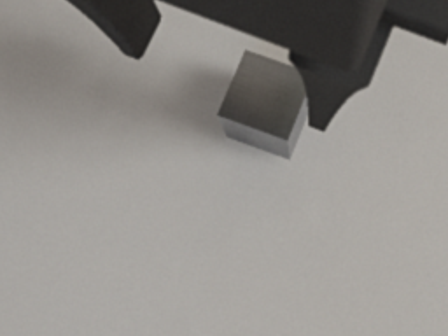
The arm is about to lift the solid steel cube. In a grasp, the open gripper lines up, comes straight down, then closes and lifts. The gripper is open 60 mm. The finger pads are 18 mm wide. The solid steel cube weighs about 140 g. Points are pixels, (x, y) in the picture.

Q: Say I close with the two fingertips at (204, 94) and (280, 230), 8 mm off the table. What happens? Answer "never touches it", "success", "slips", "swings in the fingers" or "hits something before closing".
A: slips
